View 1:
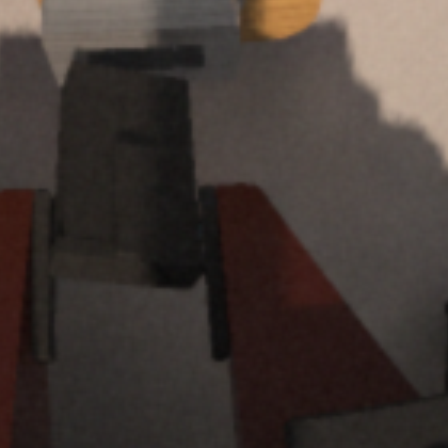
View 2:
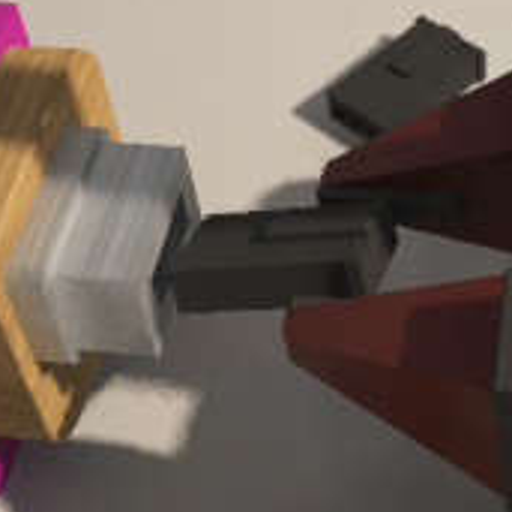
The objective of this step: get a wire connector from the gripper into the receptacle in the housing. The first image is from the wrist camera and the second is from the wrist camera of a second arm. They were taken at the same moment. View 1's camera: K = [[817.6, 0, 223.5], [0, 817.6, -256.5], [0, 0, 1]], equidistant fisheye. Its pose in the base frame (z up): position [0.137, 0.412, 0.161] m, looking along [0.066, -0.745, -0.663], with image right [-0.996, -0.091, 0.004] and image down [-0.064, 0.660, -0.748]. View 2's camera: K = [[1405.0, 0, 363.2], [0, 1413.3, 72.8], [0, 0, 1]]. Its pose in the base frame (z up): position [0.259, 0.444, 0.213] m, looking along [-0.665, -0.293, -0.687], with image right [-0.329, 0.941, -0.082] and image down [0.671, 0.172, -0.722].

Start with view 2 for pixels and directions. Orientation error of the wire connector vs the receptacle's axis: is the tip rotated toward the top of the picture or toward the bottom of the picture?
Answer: down
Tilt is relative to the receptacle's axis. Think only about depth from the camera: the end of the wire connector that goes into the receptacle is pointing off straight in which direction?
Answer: Away from the camera
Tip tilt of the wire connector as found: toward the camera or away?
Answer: As found, the tip is tilted 9° away from the camera.
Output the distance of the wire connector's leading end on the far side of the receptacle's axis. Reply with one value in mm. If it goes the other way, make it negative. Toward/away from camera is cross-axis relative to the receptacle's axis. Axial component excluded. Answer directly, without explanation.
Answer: -2
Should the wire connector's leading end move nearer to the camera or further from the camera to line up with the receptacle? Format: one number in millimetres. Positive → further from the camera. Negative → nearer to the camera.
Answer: 2
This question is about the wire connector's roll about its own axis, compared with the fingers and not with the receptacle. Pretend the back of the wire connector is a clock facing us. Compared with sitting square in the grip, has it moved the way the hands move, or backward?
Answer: It has moved the way the hands move, 19°.
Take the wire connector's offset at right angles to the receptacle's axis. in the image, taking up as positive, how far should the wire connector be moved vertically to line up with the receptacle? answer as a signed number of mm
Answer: +2 mm
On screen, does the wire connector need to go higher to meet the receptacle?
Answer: Yes
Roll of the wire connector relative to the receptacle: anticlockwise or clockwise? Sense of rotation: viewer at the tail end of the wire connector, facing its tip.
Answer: clockwise
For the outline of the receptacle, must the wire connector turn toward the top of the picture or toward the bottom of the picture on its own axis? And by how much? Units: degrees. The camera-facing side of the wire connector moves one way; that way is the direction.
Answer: down, 20°
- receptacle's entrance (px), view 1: (144, 59)
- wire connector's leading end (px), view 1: (124, 83)
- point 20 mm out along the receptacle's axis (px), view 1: (149, 198)
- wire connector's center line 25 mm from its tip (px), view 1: (126, 252)
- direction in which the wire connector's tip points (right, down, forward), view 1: [-0.09, -0.49, 0.87]
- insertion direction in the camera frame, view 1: [-0.08, -0.66, 0.75]
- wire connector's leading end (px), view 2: (191, 263)
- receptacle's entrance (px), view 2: (170, 250)
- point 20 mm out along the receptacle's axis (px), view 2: (307, 260)
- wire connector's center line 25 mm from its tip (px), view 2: (360, 252)
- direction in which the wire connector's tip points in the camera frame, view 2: [-0.95, 0.10, 0.31]
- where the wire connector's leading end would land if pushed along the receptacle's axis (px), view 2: (164, 261)
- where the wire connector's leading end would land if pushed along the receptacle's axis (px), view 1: (123, 57)
